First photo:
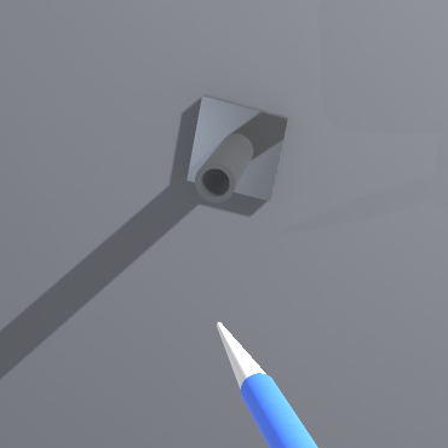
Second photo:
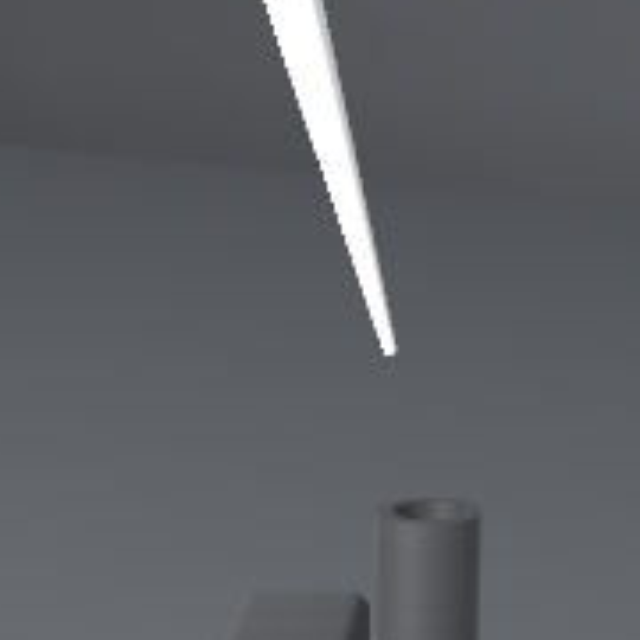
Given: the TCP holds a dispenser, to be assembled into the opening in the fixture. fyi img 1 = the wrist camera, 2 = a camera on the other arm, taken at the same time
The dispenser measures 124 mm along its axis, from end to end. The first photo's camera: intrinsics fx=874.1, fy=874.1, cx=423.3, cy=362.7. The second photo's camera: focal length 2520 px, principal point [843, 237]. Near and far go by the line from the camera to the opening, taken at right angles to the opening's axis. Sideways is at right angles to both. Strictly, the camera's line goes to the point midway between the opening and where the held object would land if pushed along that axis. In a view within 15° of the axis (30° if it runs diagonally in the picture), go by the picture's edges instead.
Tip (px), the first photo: [219, 324]
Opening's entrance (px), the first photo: [215, 182]
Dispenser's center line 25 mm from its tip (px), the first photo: [238, 356]
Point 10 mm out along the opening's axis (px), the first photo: [210, 190]
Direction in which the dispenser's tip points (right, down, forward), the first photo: [-0.37, -0.31, 0.87]
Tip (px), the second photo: [390, 352]
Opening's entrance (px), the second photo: [429, 510]
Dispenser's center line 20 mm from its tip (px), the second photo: [339, 166]
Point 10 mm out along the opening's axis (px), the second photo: [431, 402]
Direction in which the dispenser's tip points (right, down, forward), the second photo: [0.21, 0.94, 0.26]
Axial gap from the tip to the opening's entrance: 8 mm
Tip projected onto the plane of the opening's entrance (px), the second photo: [389, 427]
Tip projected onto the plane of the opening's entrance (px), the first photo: [222, 314]

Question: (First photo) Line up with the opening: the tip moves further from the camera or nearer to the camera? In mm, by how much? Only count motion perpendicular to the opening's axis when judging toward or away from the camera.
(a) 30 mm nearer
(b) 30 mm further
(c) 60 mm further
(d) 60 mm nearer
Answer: a

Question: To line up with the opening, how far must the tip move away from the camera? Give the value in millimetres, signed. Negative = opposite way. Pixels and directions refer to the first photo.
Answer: -30

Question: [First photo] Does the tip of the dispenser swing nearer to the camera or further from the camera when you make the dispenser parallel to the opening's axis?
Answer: Nearer

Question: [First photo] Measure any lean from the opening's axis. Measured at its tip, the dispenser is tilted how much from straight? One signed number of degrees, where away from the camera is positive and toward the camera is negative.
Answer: +9°

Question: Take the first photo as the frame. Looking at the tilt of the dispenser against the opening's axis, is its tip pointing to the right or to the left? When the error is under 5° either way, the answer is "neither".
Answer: Left

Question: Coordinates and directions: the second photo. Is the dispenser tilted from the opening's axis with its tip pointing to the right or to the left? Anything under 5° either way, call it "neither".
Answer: Right

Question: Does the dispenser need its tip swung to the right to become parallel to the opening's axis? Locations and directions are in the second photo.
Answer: No
